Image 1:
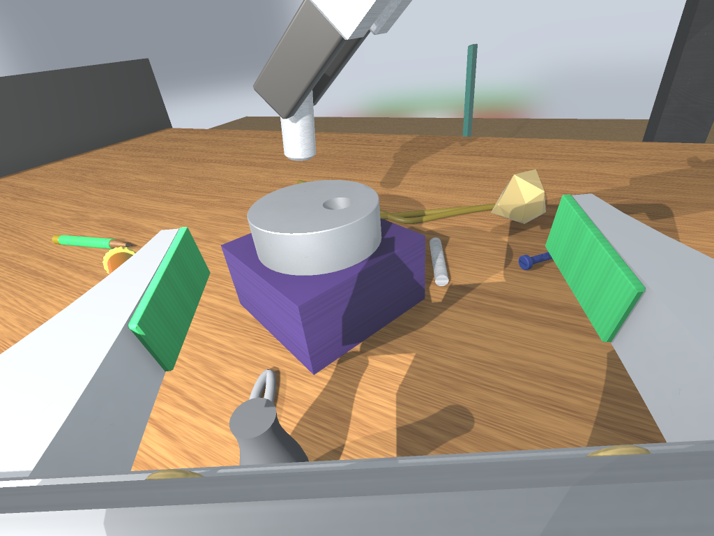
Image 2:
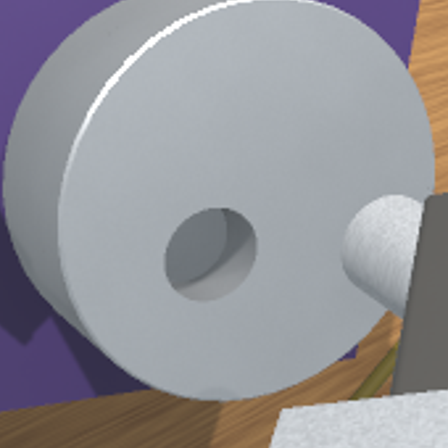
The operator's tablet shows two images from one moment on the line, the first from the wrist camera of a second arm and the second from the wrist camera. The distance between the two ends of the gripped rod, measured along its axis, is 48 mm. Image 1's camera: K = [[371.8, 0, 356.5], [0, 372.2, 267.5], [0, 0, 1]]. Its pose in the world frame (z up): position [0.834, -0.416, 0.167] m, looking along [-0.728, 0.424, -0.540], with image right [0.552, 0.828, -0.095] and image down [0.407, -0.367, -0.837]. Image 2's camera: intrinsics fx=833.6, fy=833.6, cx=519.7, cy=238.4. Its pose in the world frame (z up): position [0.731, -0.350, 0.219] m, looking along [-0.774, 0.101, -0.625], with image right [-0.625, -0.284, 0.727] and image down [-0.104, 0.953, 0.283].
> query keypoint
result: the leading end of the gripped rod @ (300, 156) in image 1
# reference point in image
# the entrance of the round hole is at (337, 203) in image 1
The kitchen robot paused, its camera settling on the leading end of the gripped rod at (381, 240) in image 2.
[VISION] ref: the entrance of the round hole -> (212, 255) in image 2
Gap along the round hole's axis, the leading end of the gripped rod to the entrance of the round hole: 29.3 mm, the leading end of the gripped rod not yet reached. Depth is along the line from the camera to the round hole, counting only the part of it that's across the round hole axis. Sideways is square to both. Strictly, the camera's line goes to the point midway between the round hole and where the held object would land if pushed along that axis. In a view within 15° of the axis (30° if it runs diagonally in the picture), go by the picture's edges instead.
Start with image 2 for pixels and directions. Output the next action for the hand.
Swing the gripped rod's back end 5 degrees toward the top of the picture and 4 degrees further from the camera, pivoting on its tip. Shift the gripped rod 16.5 mm toward the bottom of the picture and 9.0 mm nearer to the camera. Then guide it straight in.
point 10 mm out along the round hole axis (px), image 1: (335, 187)
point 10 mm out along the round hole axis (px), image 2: (239, 271)
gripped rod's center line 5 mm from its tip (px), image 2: (396, 250)
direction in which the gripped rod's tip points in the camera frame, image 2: [-0.65, -0.33, 0.68]
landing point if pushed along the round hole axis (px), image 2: (290, 198)
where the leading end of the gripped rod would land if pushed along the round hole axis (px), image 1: (308, 203)
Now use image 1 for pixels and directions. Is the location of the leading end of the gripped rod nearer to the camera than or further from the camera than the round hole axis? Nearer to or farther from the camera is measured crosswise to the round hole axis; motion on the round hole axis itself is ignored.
further
